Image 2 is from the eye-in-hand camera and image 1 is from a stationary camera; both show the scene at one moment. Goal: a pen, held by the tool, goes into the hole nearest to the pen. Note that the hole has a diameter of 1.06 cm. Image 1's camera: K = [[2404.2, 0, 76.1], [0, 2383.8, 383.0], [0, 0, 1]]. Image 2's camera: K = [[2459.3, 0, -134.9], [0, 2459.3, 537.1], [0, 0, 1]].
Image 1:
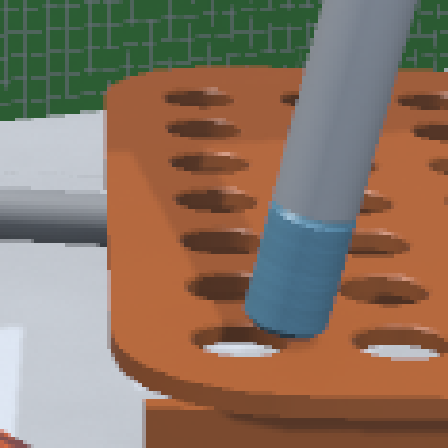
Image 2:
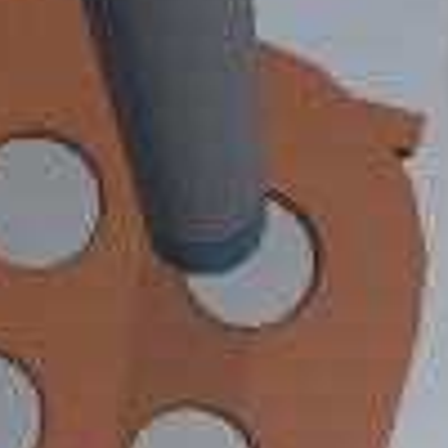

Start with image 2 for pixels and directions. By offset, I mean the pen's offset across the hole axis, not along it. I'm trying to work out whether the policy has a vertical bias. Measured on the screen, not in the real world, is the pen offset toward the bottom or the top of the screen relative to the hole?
Top
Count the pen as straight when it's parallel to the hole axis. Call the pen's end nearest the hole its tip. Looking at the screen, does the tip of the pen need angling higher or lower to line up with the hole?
Higher
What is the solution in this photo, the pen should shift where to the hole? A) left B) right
B
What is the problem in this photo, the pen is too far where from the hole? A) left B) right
A
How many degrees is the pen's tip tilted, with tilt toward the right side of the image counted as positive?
9.6°
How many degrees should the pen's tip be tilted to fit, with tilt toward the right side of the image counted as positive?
-9.6°
